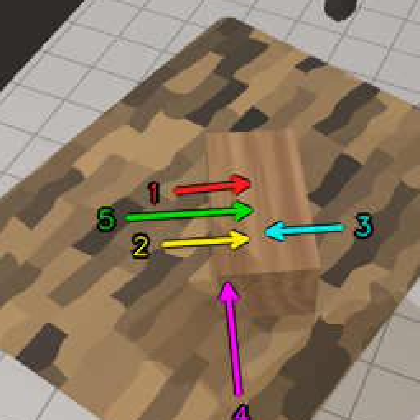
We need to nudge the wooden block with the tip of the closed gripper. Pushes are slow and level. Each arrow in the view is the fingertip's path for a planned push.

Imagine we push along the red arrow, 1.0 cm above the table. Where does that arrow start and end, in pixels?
From (176, 191) to (247, 183)

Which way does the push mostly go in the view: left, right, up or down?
right

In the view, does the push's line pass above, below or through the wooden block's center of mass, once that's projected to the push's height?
Above it

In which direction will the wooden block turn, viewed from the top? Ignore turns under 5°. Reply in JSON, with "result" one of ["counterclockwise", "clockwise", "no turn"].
{"result": "clockwise"}
